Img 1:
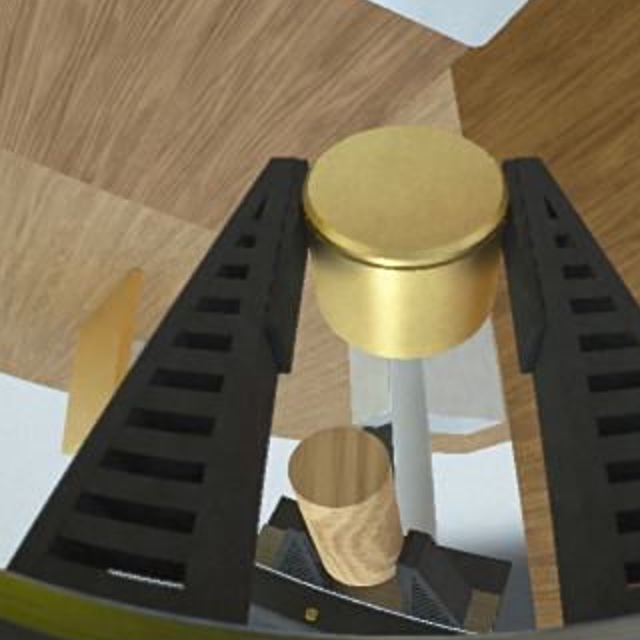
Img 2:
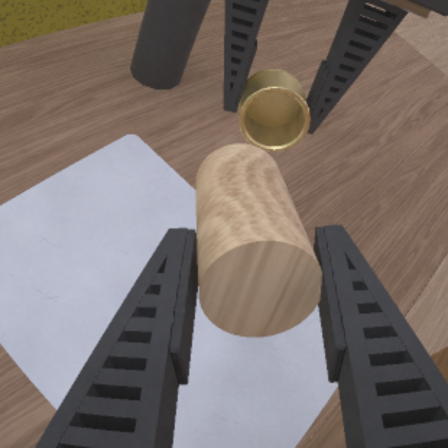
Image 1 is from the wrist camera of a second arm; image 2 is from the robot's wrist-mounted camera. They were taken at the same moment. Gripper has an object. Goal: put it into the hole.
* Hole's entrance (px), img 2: [274, 120]

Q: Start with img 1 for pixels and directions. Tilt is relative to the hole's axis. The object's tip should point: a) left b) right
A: b

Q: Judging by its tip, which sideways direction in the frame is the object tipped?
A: Left
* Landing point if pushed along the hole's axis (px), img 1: [308, 310]
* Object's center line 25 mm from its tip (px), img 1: [351, 511]

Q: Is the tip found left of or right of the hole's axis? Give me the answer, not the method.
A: Left

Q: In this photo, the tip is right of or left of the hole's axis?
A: Left
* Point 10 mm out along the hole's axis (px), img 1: [405, 320]

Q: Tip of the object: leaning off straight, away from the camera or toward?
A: Away

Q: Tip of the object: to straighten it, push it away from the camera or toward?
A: Toward

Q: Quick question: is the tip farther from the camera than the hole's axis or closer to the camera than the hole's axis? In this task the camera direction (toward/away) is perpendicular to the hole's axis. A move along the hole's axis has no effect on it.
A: Closer

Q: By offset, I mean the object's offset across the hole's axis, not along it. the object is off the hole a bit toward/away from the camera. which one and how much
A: toward, 3.8 mm
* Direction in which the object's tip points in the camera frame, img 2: [-0.12, -0.41, 0.91]
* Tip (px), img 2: [238, 183]
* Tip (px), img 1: [338, 465]
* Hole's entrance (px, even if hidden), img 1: [405, 287]
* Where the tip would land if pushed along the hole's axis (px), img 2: [241, 99]
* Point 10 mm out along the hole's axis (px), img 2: [275, 131]

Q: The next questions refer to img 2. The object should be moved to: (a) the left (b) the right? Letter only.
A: b

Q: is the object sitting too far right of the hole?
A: no
